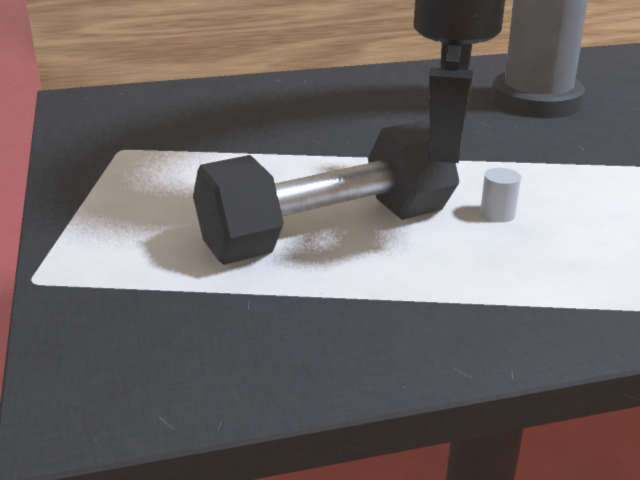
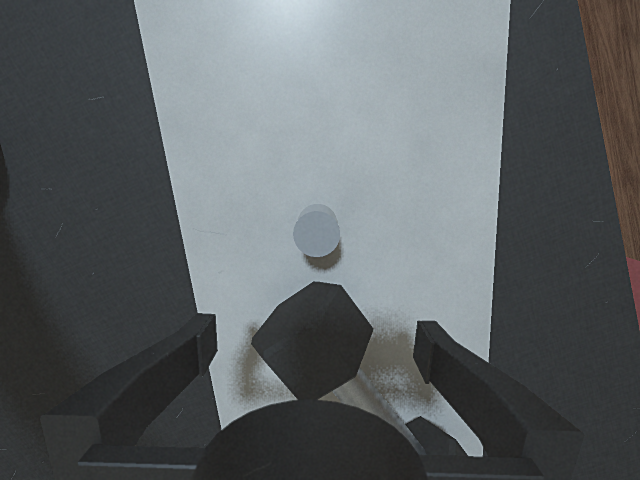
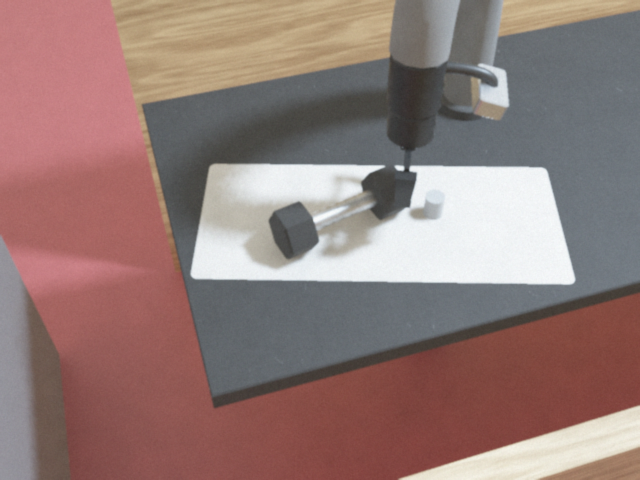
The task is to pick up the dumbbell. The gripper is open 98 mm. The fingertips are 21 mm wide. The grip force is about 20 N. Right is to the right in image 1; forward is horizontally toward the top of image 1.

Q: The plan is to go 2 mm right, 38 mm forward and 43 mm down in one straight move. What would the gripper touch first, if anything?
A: The dumbbell
